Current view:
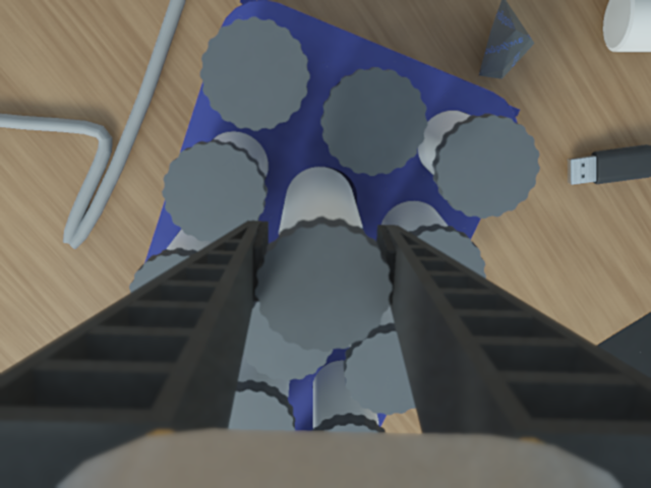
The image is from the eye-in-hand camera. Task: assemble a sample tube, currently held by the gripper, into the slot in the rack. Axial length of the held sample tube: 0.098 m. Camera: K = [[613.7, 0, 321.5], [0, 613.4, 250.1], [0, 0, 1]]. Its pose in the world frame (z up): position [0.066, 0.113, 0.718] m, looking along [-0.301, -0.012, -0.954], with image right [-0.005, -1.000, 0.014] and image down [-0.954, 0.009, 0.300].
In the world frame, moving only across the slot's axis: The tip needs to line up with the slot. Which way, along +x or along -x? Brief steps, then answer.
Move right ≈ 2.3 mm, along [0.00, -1.00, 0.00]
Move toward the bottom of the picture ≈ 2.3 mm, along [-1.00, 0.00, 0.00]
x: 2.3 × 0.0 + 2.3 × -1.0 = -2.3 mm
=> -x
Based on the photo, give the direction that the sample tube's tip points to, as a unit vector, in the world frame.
[0.00, 0.00, -1.00]
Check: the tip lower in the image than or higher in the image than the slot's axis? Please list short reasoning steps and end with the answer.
Tip at (319, 199), slot at (325, 199)
Gap along the axis ≈ 10.5 mm
Pushed straight in, it lands at (319, 194)
Its miss has a component of 5.4 px toward the top of the picture
Scale that way ≈ 2.4 px/mm
Offset = 5.4 / 2.4 = 2.3 mm
=> Higher
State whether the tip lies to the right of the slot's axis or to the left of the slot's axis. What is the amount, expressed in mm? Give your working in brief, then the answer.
Tip at (319, 199), slot at (325, 199)
Gap along the axis ≈ 10.5 mm
Pushed straight in, it lands at (319, 194)
Its miss has a component of 5.7 px left
Scale that way ≈ 2.45 px/mm
Offset = 5.7 / 2.45 = 2.3 mm
=> Left, 2.3 mm
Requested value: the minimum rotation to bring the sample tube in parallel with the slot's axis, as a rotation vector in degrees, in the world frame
[0, 0, 0]
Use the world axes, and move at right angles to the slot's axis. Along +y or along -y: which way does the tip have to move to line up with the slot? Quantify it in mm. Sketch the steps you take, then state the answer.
Move right ≈ 2.3 mm, along [0.00, -1.00, 0.00]
Move toward the bottom of the picture ≈ 2.3 mm, along [-1.00, 0.00, 0.00]
y: 2.3 × -1.0 + 2.3 × 0.0 = -2.3 mm
=> -y, 2.3 mm
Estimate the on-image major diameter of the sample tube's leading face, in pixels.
60 px
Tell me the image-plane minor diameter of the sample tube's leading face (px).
58 px
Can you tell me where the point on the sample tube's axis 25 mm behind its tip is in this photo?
(320, 215)
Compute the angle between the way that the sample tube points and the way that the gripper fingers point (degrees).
0°
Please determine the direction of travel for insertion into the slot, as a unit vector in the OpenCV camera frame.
[-0.01, -0.30, 0.95]
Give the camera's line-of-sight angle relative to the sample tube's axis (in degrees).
13°
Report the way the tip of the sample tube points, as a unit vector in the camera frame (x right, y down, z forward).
[-0.01, -0.30, 0.95]
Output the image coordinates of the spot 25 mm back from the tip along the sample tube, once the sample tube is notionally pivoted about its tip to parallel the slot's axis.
(320, 215)
